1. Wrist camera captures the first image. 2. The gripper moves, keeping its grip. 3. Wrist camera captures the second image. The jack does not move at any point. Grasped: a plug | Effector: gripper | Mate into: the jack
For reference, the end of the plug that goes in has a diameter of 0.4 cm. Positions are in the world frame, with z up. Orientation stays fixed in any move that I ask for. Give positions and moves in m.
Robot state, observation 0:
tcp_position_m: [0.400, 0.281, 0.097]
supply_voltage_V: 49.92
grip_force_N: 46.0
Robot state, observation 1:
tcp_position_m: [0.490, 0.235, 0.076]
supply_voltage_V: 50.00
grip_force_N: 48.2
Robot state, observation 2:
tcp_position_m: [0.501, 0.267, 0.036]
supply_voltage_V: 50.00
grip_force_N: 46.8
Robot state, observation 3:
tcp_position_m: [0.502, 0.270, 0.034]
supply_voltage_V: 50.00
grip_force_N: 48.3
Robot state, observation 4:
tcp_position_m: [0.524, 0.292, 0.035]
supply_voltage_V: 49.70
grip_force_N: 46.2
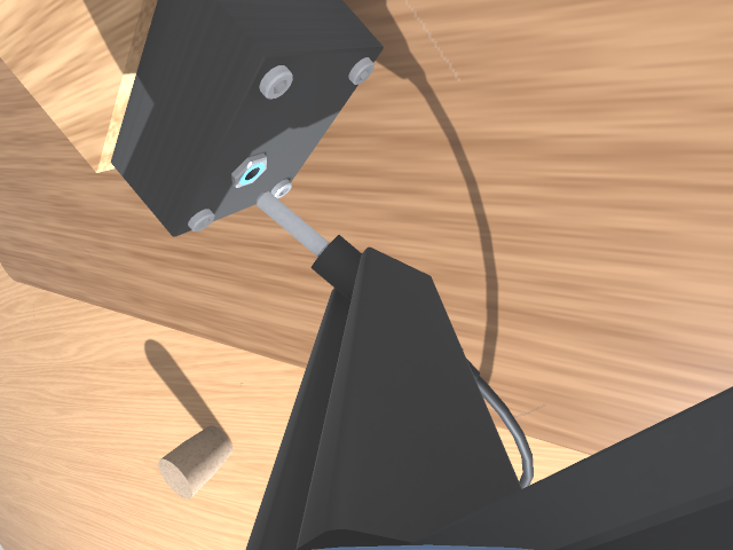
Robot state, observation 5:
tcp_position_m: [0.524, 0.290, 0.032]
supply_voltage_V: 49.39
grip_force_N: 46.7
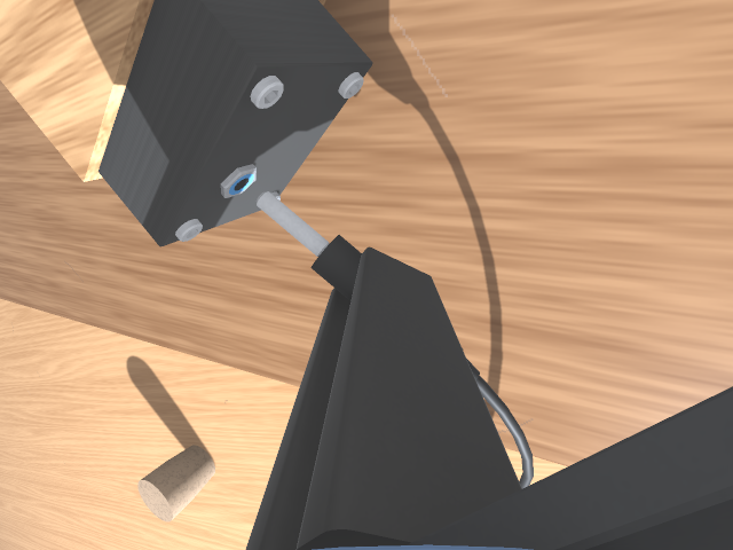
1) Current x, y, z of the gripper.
[0.524, 0.290, 0.032]

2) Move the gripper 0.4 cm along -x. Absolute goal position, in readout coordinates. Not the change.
[0.520, 0.290, 0.032]

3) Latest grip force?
46.7 N

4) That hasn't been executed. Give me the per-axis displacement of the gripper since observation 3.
[0.022, 0.020, -0.002]
